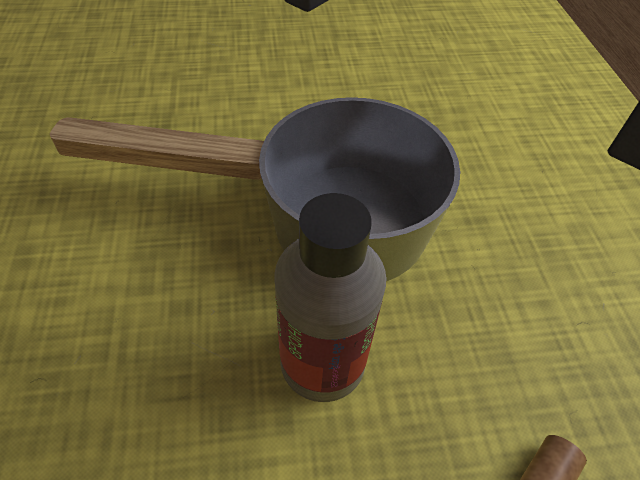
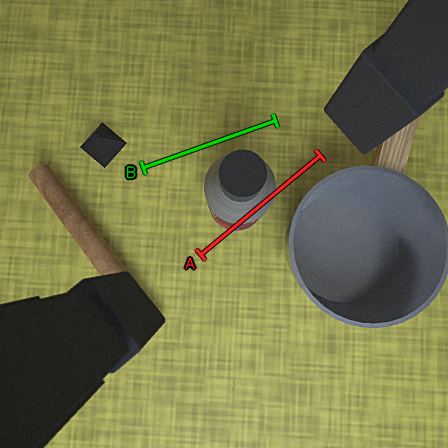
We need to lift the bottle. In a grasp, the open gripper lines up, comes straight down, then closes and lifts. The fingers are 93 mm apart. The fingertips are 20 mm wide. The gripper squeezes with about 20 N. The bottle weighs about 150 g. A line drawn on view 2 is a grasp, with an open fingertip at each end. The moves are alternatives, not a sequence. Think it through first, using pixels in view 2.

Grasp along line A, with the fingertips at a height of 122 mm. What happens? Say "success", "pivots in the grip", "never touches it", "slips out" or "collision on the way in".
Open fingertips: (200, 254) and (320, 155)
Way in: clear.
The fingers overlap it by 7 mm from their tips.
They meet a corner or a slope.
That's too steep for friction to hold.
Answer: slips out

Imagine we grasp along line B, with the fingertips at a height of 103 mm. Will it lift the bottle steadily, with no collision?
Open fingertips: (143, 167) and (275, 120)
Way in: clear.
Between the pads: nothing. They close 4 mm to the side of it.
Answer: No
